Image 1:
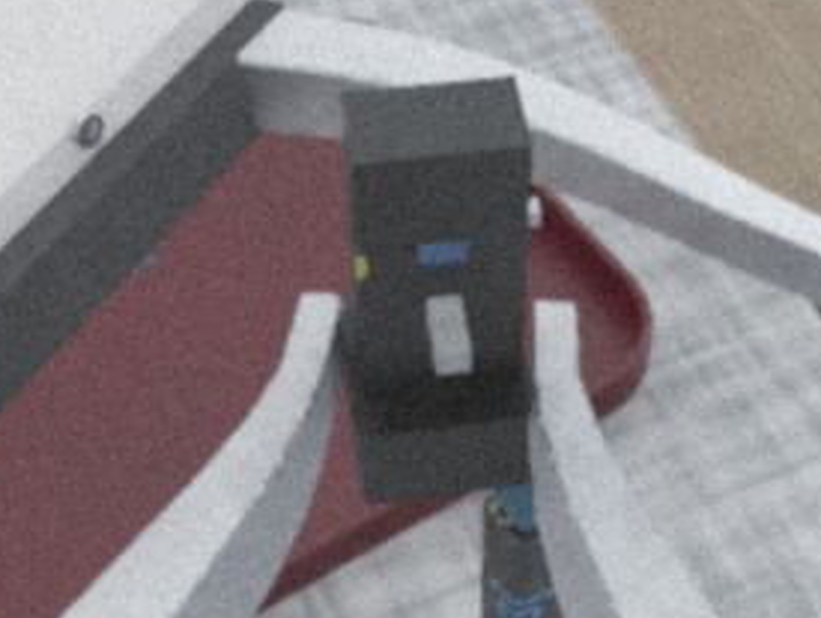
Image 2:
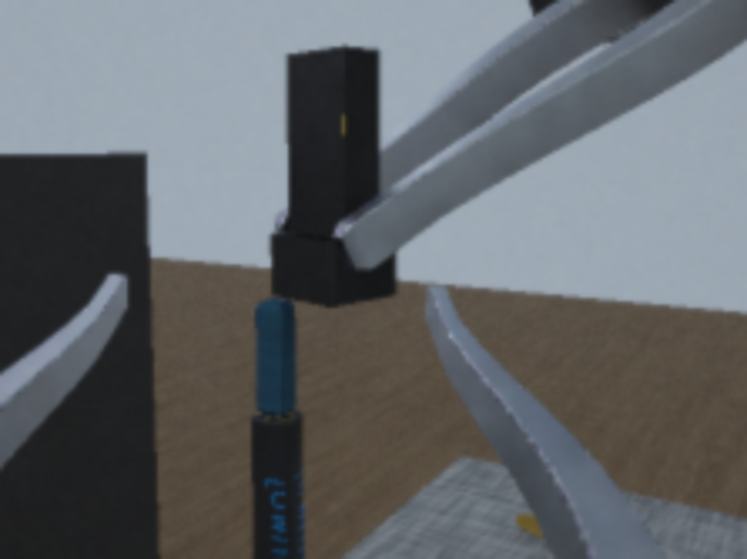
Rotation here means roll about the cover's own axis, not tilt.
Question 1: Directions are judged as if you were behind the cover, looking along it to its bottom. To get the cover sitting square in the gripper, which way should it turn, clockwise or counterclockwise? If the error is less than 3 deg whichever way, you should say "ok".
clockwise
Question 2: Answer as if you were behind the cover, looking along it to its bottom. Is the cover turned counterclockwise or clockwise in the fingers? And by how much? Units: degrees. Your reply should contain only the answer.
counterclockwise, 11.1 deg
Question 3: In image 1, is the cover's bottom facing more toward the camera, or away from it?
away
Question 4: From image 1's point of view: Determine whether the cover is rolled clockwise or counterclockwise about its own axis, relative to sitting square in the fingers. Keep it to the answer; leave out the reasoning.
counterclockwise
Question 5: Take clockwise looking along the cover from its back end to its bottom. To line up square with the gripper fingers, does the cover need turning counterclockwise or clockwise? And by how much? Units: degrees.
clockwise, 11.1 deg
